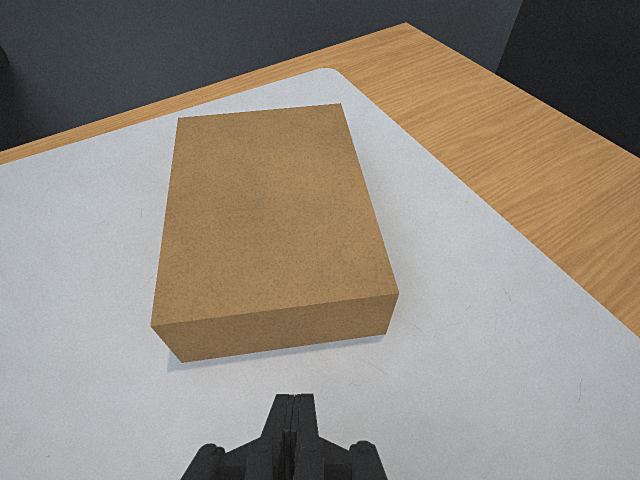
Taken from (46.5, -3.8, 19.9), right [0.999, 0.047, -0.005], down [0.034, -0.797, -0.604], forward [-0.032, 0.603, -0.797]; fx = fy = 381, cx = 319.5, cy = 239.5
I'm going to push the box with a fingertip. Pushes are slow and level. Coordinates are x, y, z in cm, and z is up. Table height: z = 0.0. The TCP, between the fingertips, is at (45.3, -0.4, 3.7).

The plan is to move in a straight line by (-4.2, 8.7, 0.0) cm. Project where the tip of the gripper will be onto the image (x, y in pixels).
(230, 238)

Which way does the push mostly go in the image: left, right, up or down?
up

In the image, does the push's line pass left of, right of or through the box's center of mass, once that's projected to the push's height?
Left of it

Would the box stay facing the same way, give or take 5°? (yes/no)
no
